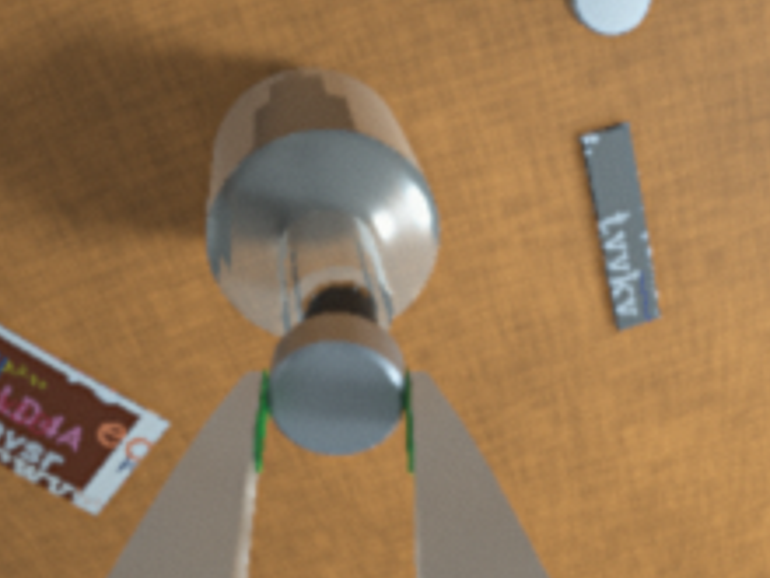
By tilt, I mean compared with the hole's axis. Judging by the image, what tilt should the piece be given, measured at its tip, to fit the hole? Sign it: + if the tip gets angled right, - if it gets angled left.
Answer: -7.1°
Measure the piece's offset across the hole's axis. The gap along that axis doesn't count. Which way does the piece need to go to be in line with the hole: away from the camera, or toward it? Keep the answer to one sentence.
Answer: It needs to go away from the camera.
